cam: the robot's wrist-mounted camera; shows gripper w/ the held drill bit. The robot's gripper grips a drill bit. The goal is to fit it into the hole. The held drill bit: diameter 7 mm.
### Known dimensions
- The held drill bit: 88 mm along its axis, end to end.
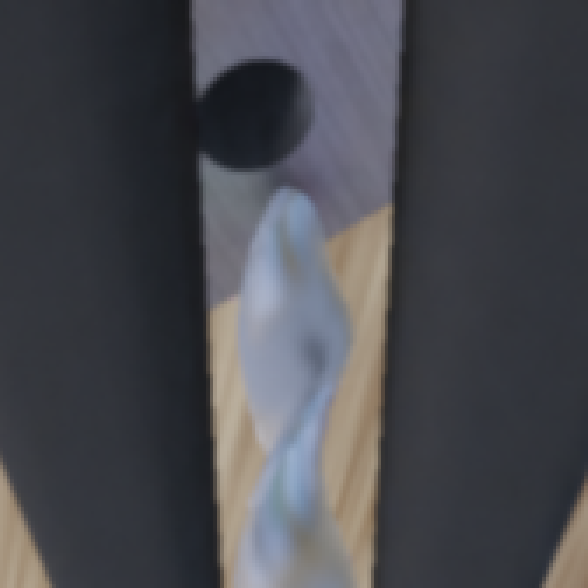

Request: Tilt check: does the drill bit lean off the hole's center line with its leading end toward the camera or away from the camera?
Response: toward
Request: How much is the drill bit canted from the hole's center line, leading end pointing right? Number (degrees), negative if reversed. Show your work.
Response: Leading end at (297, 228)
20 mm back along its center line: (297, 514)
If it were straight, that would be at (385, 462)
The difference has a component of 102.6 px left
At about 18.0 px/mm, that's 102.6 / 18.0 = 5.7 mm
Its rear end leans asin(5.7 / 20) = 17° that way, so its leading end points right
Answer: 17
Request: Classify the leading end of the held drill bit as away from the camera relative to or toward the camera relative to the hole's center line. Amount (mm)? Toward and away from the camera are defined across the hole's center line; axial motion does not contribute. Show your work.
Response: Leading end at (297, 228), hole at (254, 116)
Gap along the axis ≈ 0.8 mm
Pushed straight in, it lands at (293, 219)
Its miss has a component of 110.5 px away from the camera
Scale that way ≈ 14.23 px/mm
Offset = 110.5 / 14.23 = 7.8 mm
Answer: away, 7.8 mm
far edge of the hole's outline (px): (272, 165)
